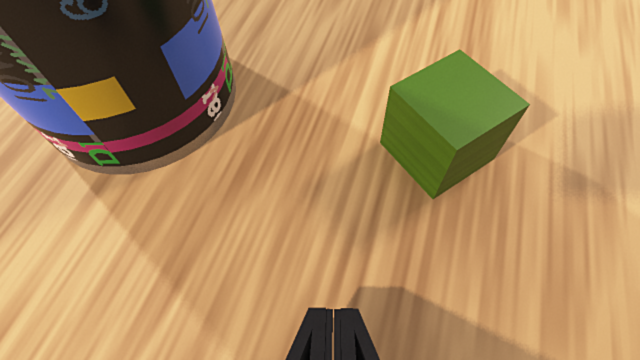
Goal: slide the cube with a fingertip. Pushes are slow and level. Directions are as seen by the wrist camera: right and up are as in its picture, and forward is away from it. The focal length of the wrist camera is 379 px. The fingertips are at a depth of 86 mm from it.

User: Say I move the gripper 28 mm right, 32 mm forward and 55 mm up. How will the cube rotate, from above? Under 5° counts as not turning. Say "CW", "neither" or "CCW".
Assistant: CW

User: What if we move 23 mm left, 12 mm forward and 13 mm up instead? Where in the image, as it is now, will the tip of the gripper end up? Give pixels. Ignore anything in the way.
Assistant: (244, 257)
